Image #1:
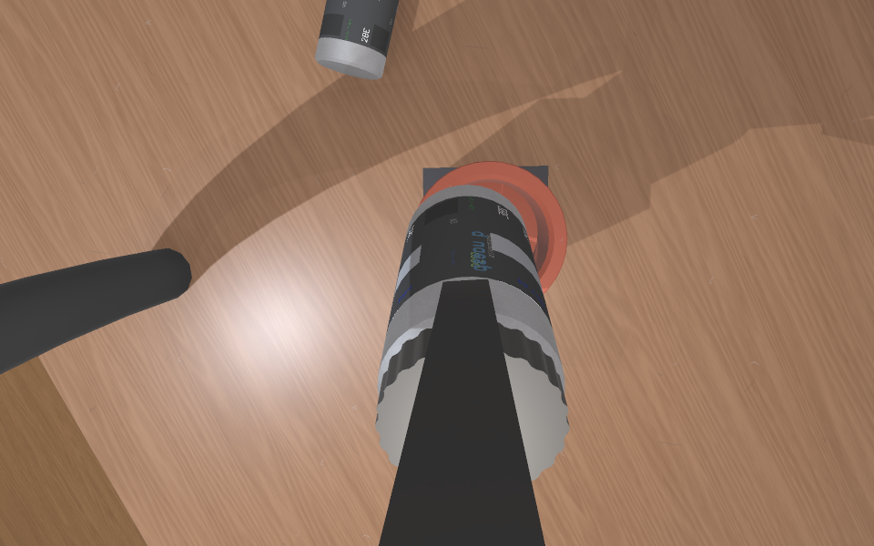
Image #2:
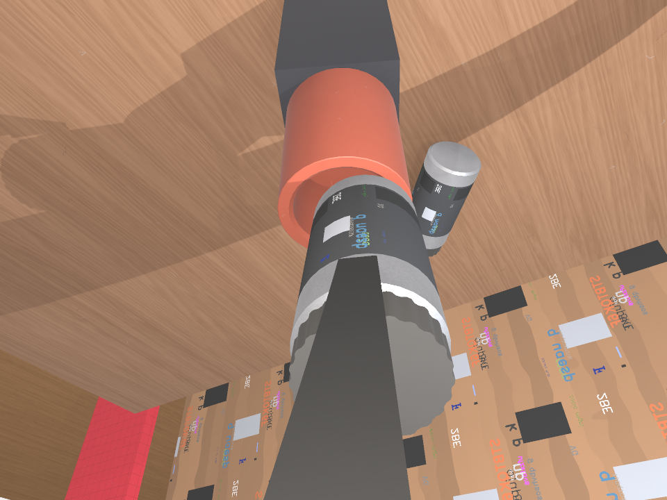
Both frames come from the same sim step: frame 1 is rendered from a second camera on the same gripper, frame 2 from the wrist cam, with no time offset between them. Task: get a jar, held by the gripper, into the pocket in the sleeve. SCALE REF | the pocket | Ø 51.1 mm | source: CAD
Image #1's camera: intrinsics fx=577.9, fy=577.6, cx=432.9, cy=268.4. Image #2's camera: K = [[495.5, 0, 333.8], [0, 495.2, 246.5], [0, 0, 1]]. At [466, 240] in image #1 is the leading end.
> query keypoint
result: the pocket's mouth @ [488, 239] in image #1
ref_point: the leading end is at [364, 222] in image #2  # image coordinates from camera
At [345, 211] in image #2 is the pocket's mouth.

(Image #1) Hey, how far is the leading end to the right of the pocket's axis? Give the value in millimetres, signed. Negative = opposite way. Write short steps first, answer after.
Leading end at [466, 240], pocket at [488, 239]
Gap along the axis ≈ 7.9 mm
Pushed straight in, it lands at [466, 239]
Its miss has a component of 21.8 px to the left
Scale that way ≈ 2.37 px/mm
Offset = 21.8 / 2.37 = 9.2 mm
So: -9.2

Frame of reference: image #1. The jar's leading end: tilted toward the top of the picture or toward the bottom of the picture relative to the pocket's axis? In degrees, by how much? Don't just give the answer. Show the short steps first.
Leading end at [466, 240]
30 mm back along its center line: [467, 274]
If it were straight, that would be at [464, 246]
The difference has a component of 28.2 px toward the bottom of the picture
At about 2.75 px/mm, that's 28.2 / 2.75 = 10.3 mm
Its back end leans asin(10.3 / 30) = 20° that way, so its leading end points toward the top of the picture
So: Up, 20 degrees
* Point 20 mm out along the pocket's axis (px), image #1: [489, 243]
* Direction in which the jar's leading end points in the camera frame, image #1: [0.04, -0.45, 0.89]
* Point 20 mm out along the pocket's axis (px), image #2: [346, 241]
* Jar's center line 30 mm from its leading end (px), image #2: [366, 251]
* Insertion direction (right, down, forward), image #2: [-0.01, -0.73, 0.68]
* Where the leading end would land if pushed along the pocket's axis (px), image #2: [364, 211]

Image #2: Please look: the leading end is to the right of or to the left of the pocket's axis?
Right
